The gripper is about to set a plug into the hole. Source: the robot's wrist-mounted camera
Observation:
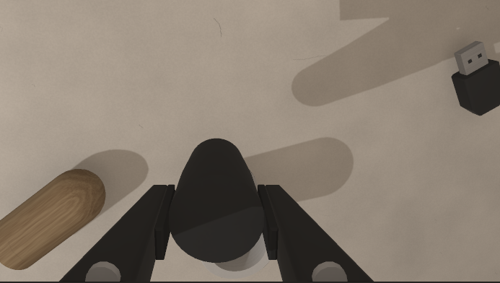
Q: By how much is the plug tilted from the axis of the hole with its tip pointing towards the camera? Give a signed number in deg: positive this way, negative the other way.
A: -8

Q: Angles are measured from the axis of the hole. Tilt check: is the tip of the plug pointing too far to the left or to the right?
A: right

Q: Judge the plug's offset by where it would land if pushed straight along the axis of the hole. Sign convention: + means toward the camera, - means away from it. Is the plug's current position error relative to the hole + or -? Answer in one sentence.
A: The error is +.

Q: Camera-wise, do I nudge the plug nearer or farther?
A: farther
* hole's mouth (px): x=238, y=248
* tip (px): x=216, y=163
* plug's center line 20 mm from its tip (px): x=216, y=187
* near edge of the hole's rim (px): x=232, y=225
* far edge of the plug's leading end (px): x=222, y=187
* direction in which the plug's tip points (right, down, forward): [0.00, -0.20, 0.98]
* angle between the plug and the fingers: 0°
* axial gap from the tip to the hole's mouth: 1.8 mm
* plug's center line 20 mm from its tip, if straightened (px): x=224, y=194
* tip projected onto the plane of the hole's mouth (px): x=215, y=161
